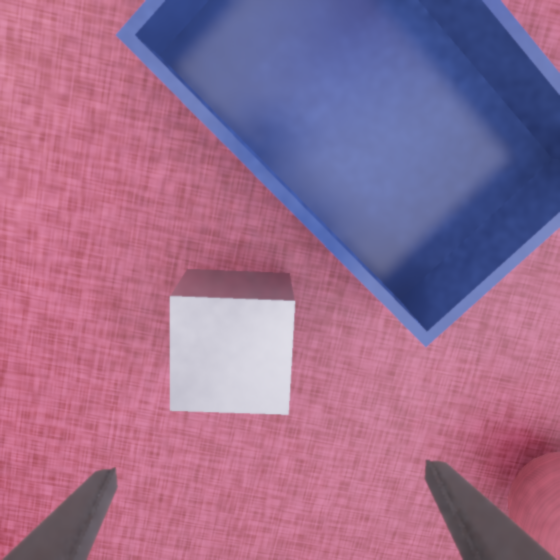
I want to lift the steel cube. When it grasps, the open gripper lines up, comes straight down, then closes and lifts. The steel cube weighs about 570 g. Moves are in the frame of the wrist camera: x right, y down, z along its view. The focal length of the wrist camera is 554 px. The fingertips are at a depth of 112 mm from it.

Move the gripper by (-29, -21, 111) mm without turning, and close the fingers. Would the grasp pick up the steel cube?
No.
